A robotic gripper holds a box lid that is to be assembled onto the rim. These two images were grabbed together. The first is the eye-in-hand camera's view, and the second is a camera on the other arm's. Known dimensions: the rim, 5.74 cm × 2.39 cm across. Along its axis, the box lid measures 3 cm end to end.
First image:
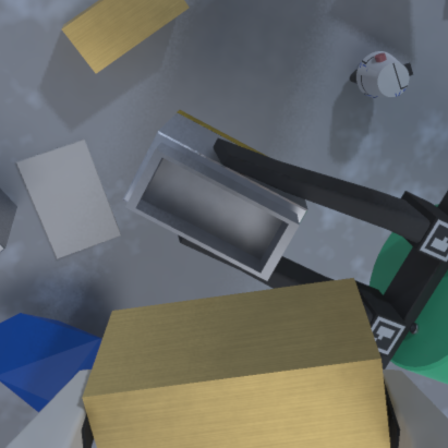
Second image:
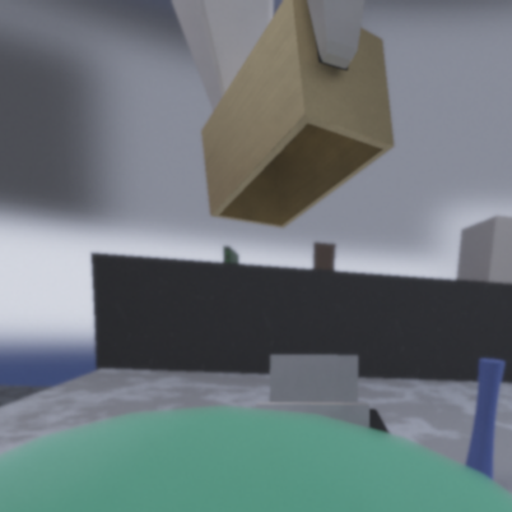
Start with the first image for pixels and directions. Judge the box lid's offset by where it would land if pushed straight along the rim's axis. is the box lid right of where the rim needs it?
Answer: yes
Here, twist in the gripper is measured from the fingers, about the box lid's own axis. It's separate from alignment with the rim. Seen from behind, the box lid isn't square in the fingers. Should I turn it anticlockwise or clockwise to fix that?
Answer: clockwise
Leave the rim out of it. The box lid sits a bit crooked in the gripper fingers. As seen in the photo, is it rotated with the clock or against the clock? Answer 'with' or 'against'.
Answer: against
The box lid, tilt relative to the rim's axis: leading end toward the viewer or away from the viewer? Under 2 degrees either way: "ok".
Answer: Toward
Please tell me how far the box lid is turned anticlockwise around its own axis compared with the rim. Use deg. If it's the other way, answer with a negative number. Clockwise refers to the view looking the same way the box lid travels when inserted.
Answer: 37
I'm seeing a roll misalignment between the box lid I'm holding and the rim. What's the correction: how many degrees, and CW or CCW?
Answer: 37° CW
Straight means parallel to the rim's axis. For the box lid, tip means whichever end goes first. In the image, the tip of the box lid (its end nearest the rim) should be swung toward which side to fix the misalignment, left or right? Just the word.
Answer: right
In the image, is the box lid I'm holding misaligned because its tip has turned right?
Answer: No
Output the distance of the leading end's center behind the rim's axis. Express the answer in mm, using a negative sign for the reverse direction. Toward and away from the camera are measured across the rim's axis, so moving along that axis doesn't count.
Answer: 14.2
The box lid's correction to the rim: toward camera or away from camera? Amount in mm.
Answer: Toward camera, 14.2 mm.
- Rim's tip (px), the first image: (212, 216)
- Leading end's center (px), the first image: (240, 340)
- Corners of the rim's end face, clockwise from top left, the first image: (155, 149), (299, 225), (267, 281), (125, 207)
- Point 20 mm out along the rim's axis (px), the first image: (207, 235)
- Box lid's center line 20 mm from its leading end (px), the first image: (240, 397)
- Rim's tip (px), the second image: (320, 370)
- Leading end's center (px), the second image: (291, 186)
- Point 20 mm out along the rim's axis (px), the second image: (321, 312)
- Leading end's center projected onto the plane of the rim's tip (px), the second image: (288, 361)
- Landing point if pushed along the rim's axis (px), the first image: (245, 259)
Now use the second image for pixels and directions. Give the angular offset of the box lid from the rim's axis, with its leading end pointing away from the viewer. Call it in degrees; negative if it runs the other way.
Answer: 5
